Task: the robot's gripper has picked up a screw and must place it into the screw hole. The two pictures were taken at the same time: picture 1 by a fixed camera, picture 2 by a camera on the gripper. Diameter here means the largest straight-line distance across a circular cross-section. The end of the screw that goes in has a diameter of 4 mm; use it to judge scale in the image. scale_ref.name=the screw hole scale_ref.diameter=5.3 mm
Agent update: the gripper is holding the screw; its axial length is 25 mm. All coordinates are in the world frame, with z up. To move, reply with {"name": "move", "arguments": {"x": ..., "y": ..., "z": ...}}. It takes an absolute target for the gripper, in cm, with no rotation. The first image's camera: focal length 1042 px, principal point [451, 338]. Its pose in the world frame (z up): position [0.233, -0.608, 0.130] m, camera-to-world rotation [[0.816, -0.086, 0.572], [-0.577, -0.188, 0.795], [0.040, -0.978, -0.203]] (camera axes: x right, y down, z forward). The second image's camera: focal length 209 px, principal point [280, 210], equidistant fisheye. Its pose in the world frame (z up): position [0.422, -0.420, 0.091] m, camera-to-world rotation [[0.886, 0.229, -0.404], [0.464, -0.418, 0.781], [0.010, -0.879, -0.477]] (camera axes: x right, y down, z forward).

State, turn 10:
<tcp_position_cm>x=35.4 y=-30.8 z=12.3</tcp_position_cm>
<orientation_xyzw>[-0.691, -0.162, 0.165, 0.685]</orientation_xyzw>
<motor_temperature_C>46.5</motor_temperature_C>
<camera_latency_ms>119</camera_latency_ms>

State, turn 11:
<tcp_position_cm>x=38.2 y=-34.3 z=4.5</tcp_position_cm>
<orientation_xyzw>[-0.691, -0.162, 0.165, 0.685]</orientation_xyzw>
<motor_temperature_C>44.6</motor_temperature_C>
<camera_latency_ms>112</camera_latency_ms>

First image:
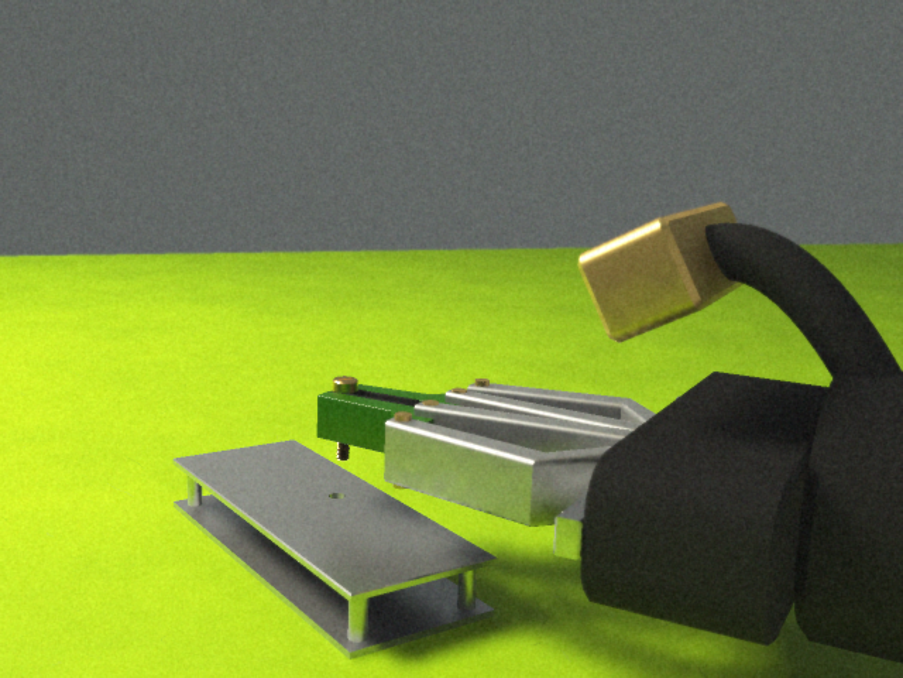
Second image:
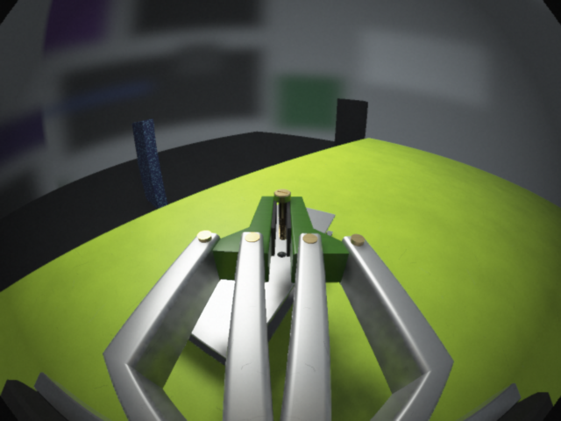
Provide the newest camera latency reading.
112 ms
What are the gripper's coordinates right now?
x=38.2 y=-34.3 z=4.5
